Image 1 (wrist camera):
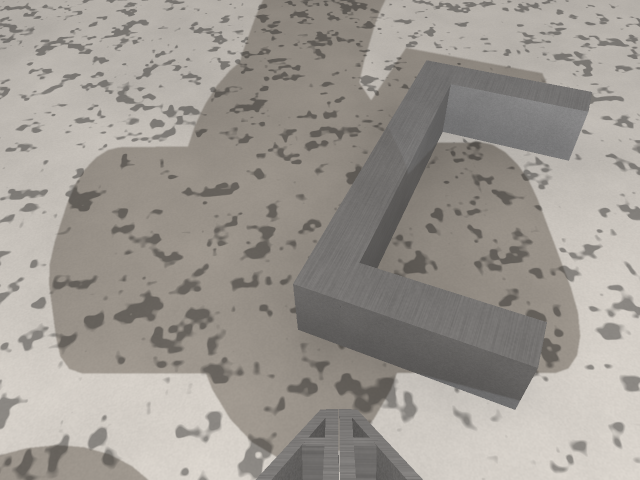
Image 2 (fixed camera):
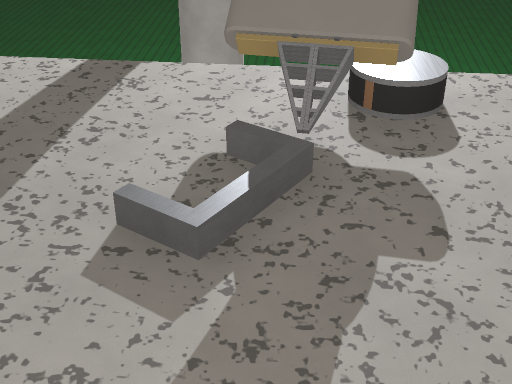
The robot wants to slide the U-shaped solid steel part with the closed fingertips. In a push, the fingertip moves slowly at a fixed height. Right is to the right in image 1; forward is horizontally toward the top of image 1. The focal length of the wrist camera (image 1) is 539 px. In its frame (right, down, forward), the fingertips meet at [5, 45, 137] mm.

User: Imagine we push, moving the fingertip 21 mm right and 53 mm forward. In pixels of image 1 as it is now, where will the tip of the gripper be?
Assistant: [400, 257]

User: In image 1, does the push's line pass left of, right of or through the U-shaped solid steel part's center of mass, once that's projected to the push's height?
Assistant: Through it

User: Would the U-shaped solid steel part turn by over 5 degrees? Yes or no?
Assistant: No

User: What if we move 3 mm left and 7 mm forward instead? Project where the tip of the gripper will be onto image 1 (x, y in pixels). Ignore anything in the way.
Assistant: [325, 391]

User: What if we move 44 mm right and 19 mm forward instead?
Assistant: [496, 348]

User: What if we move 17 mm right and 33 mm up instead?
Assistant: [420, 349]
